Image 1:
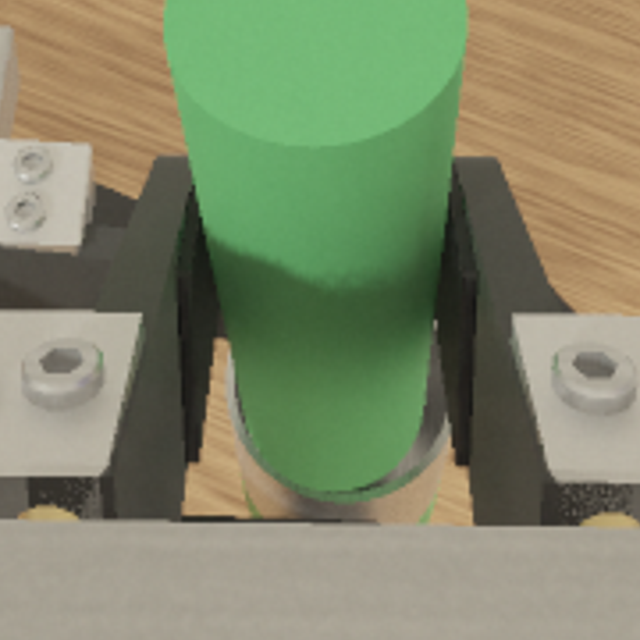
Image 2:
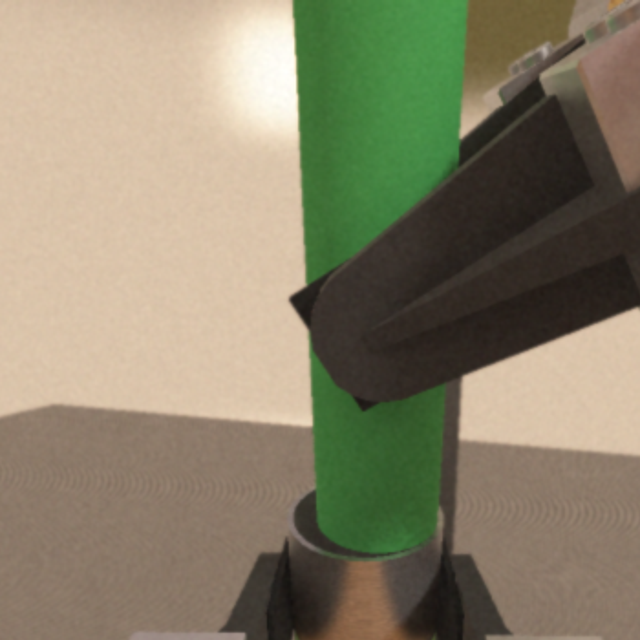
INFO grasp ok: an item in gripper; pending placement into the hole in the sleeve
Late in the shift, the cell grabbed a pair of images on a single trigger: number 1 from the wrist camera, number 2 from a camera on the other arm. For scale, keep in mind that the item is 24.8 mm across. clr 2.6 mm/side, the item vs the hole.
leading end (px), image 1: [332, 395]
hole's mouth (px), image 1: [342, 377]
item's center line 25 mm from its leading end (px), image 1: [329, 322]
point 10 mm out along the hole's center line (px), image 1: [342, 350]
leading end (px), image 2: [377, 515]
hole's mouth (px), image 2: [364, 514]
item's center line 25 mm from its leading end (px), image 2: [377, 404]
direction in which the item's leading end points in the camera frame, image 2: [0.02, 0.89, 0.45]
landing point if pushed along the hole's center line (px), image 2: [377, 517]
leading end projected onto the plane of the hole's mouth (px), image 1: [332, 396]
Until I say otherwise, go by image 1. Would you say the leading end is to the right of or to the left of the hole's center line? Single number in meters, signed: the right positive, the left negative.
-0.001
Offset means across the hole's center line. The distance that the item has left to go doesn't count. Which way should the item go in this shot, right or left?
It should go right.
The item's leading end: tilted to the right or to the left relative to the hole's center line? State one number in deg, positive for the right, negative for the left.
+1
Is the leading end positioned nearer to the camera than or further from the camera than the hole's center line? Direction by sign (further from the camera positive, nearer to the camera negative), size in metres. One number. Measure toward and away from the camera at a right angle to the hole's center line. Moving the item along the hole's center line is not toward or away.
-0.003
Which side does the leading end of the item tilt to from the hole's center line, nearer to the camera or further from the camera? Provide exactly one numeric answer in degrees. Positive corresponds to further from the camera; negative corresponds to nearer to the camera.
0
